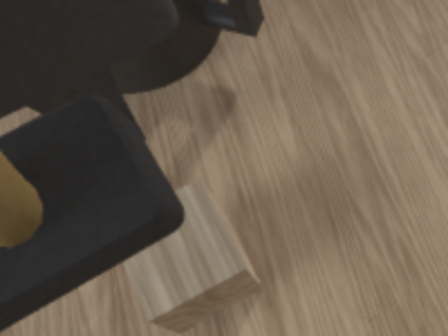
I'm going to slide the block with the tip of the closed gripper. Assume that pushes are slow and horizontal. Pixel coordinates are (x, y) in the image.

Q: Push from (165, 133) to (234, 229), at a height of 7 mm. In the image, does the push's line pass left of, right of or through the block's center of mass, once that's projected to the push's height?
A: Right of it

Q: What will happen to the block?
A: It slides, and turns clockwise by about 30° (seen from above).
